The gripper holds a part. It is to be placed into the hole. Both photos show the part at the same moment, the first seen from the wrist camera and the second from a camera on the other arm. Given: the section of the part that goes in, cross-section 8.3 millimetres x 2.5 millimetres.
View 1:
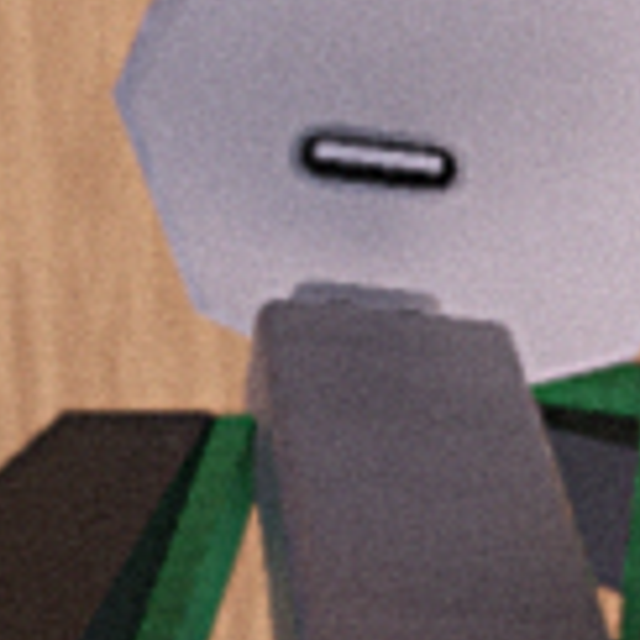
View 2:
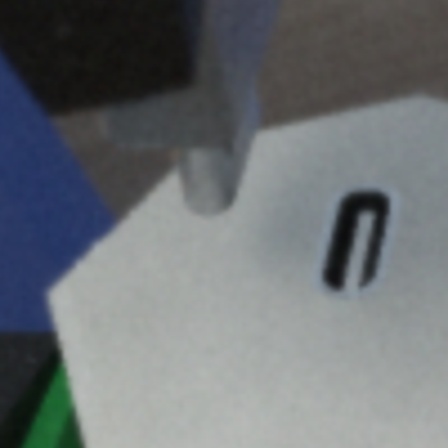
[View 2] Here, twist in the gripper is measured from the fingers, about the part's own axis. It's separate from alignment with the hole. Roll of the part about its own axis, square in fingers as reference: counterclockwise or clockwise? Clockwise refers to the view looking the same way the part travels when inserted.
clockwise

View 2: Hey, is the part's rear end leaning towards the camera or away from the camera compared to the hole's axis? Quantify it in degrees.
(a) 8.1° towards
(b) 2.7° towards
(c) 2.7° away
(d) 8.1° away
a

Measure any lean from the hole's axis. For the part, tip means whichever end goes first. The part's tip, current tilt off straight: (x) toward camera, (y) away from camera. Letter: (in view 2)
y

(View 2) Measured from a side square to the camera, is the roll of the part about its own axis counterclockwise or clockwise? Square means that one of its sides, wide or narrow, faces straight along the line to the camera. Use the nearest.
clockwise
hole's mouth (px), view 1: (378, 162)
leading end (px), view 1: (366, 304)
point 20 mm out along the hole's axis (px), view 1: (358, 318)
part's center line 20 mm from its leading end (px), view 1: (405, 482)
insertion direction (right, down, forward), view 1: [-0.12, -0.45, 0.88]
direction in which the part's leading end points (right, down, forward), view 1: [-0.27, -0.45, 0.85]
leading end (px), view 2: (224, 161)
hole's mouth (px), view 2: (357, 239)
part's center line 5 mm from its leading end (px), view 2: (207, 90)
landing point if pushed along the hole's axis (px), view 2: (240, 241)
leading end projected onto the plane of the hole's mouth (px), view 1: (371, 264)
